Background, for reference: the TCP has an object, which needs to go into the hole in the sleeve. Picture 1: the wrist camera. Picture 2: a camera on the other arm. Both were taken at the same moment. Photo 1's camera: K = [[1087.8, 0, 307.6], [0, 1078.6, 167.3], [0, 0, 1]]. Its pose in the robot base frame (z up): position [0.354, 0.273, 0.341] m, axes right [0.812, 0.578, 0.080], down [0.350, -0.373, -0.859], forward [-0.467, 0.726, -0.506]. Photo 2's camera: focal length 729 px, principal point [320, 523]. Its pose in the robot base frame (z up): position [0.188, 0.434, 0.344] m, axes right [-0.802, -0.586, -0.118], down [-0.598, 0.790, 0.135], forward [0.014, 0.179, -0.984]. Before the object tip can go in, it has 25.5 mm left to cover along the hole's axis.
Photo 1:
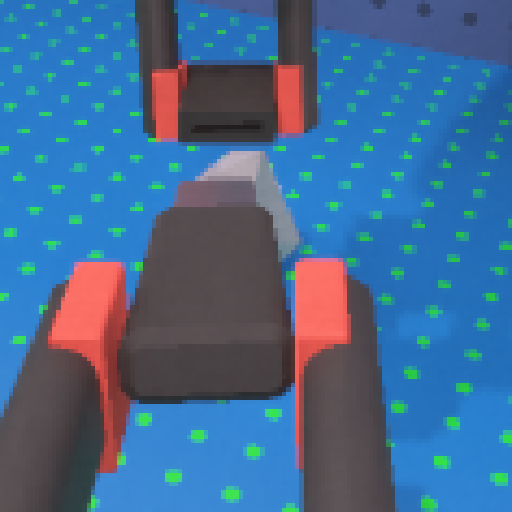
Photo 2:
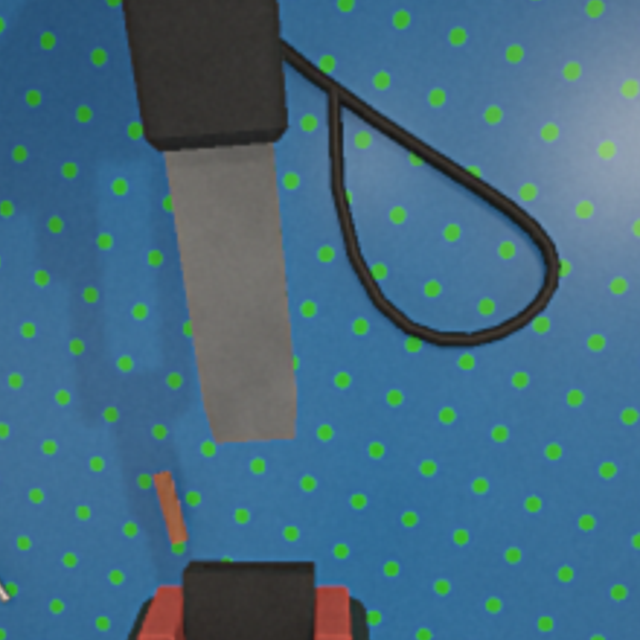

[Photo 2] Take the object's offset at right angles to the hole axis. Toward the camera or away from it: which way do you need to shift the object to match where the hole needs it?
Toward
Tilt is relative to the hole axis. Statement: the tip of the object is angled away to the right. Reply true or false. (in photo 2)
true
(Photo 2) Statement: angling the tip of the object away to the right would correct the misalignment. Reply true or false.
false
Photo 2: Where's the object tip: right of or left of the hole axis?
right
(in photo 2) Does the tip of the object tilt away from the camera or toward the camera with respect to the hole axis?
away
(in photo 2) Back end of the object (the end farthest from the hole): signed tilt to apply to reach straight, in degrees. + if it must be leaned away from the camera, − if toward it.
15°
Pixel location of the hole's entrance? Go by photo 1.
[226, 128]
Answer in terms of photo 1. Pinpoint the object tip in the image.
[216, 180]
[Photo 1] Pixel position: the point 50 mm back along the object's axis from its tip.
[214, 227]
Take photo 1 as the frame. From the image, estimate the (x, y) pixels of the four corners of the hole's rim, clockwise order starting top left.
[190, 124], [262, 123], [263, 131], [191, 132]
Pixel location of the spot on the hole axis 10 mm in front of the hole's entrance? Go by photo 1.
[224, 143]
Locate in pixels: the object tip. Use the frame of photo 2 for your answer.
[255, 440]
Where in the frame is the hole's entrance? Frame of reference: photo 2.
[250, 567]
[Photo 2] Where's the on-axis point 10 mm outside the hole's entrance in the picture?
[249, 519]
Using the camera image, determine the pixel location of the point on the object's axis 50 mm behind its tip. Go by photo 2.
[220, 162]
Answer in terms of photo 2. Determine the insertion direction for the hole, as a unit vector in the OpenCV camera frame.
[-0.01, 0.97, 0.22]
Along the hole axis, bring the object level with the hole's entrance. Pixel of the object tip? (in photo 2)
[256, 563]
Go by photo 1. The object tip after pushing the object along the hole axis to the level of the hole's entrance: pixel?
[223, 139]
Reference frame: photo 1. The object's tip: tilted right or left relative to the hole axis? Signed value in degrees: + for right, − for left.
-1
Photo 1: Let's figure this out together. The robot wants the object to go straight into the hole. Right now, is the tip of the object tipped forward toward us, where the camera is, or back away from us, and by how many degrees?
Back away from us, 16 degrees.
